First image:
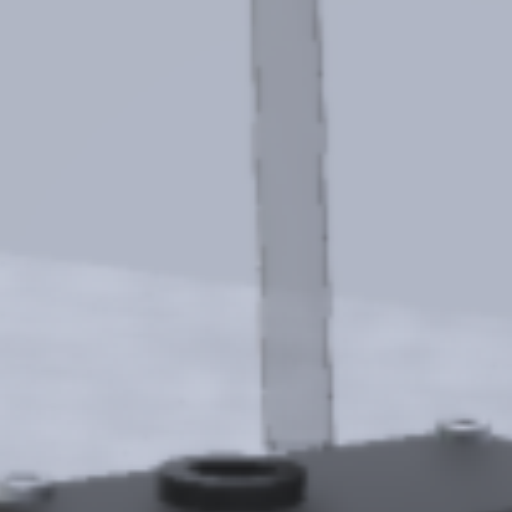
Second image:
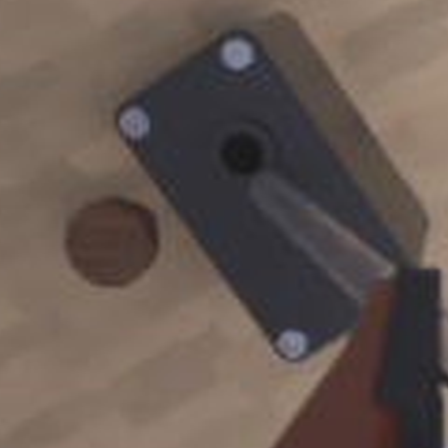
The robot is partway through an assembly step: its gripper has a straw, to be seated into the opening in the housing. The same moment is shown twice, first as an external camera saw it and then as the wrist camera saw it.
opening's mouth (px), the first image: (231, 468)
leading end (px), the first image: (298, 445)
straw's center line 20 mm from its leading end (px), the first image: (293, 269)
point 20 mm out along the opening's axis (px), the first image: (235, 287)
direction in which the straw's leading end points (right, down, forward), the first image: [0.04, 0.99, -0.16]
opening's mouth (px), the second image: (242, 154)
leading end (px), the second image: (266, 189)
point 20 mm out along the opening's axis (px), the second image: (224, 170)
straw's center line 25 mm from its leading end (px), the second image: (288, 208)
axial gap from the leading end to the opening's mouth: 2 mm
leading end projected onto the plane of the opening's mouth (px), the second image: (267, 188)
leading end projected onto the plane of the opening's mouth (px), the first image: (298, 458)
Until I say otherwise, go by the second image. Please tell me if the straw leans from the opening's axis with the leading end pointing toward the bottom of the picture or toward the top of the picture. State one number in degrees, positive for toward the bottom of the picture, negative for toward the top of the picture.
1.3
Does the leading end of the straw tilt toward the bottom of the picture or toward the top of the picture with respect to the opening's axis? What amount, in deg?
1.3 degrees down
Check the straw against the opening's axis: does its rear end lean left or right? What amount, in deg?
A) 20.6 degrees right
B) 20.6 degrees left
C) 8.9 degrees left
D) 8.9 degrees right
A
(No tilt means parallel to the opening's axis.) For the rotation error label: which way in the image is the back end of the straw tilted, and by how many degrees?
Right, 20.6°
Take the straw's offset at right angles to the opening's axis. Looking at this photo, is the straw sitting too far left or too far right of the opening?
It's sitting too far right.
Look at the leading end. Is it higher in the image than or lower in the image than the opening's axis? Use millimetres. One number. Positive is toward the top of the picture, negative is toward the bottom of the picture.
-8
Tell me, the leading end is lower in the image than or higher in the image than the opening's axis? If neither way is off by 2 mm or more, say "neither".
lower
